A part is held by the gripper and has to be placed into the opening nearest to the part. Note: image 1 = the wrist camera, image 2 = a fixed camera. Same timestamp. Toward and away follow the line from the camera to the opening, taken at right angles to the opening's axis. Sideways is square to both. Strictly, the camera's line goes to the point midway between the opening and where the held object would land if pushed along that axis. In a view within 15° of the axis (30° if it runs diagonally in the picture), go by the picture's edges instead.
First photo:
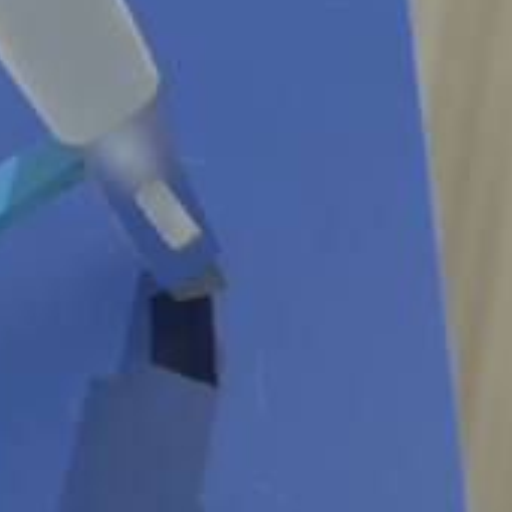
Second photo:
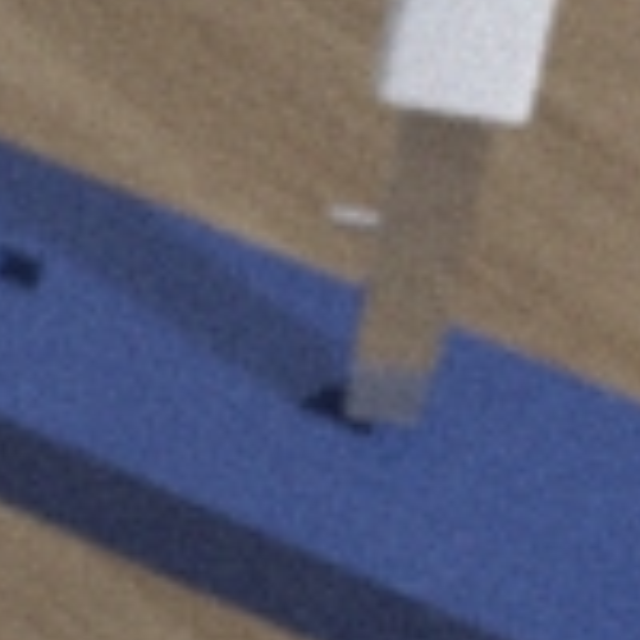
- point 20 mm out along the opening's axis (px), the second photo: (345, 235)
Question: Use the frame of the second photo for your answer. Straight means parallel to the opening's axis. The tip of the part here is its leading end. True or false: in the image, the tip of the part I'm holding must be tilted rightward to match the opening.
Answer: True
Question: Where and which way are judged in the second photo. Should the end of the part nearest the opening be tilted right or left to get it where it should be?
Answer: right
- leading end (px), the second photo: (380, 414)
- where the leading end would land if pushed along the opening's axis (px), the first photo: (178, 271)
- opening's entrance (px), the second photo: (342, 405)
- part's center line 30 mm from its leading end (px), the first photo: (50, 28)
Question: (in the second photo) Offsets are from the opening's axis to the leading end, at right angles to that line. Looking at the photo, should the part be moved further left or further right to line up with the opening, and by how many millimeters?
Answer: Further left, 3.3 mm
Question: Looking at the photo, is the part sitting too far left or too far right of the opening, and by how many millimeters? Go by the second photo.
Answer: Too far right, 3.3 mm
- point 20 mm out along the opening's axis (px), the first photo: (240, 180)
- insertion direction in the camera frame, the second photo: [-0.03, 0.78, 0.63]
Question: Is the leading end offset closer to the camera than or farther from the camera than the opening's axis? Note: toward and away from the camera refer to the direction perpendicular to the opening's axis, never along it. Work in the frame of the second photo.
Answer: closer
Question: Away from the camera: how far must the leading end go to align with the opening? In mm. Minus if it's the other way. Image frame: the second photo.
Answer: +1.8
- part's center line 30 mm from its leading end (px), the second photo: (450, 95)
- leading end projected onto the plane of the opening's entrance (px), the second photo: (380, 421)
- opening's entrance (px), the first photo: (182, 328)
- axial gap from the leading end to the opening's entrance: 0.9 mm
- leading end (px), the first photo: (181, 265)
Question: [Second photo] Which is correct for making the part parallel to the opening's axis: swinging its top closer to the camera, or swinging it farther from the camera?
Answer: closer
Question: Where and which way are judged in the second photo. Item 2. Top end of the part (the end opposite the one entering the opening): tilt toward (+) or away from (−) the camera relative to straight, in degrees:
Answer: -18.0°
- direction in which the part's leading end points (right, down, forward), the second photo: [-0.20, 0.92, 0.35]
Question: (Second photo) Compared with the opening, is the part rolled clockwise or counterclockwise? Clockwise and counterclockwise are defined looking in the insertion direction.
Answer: counterclockwise
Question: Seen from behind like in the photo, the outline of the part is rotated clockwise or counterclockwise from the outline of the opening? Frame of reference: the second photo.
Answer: counterclockwise
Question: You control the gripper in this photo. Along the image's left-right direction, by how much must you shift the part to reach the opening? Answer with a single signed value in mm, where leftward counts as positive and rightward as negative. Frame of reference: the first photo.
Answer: -1.4 mm
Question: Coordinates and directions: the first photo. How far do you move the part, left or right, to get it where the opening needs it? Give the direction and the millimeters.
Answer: 1.4 mm right
